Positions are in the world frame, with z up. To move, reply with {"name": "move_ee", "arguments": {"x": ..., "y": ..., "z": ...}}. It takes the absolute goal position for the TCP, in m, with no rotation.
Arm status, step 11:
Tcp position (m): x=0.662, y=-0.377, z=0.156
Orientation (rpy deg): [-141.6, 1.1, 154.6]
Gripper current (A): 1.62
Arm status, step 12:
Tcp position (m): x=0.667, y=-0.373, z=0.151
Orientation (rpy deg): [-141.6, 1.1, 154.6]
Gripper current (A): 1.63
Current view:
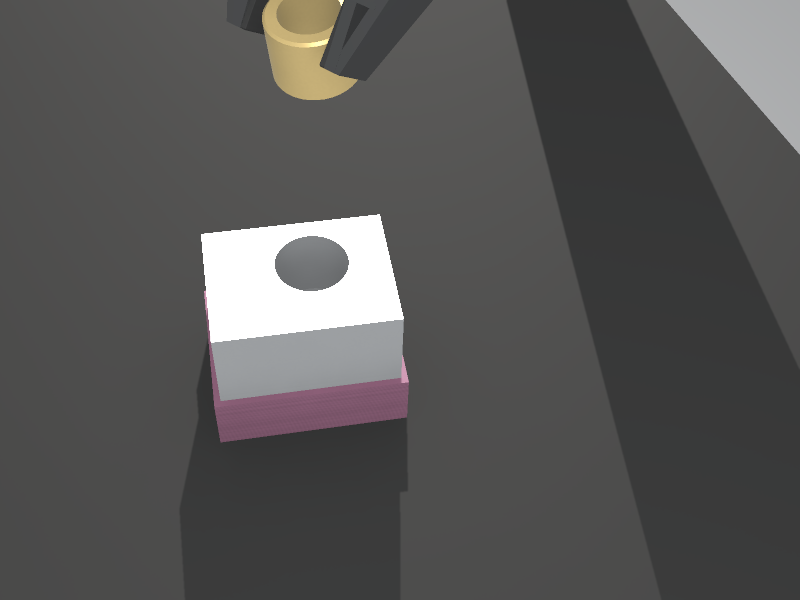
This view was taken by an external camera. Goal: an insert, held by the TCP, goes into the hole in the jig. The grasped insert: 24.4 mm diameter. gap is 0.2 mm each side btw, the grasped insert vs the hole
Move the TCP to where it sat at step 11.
{"name": "move_ee", "arguments": {"x": 0.662, "y": -0.377, "z": 0.156}}

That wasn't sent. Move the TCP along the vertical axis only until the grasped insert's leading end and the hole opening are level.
{"name": "move_ee", "arguments": {"x": 0.667, "y": -0.373, "z": 0.063}}
